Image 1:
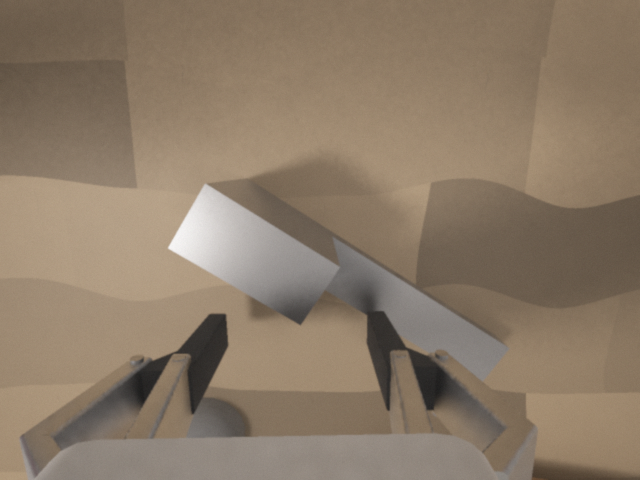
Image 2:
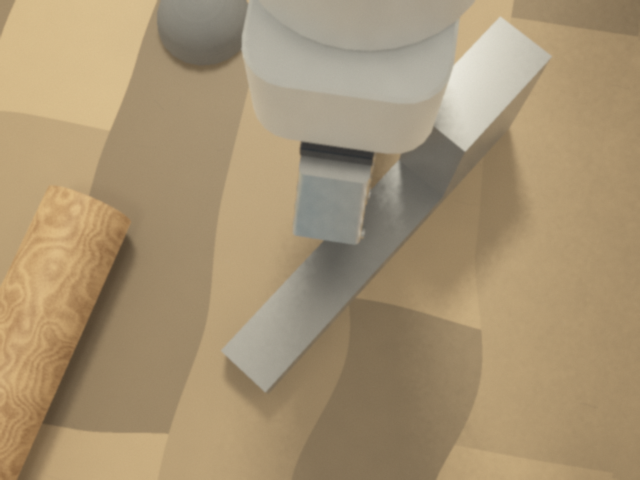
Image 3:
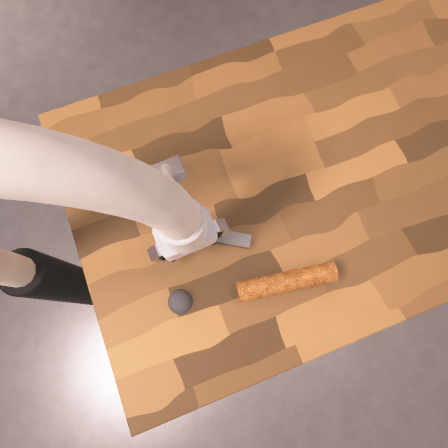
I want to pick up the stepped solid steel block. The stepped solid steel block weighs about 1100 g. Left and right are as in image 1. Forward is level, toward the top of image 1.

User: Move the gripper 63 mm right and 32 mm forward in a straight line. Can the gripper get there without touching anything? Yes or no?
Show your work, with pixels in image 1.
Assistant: Path of the gripper's tip: [297, 329] to [428, 267]
Height above the table: 25 mm to 25 mm
After 37 mm, a finger hits the stepped solid steel block at [278, 312].
Answer: No
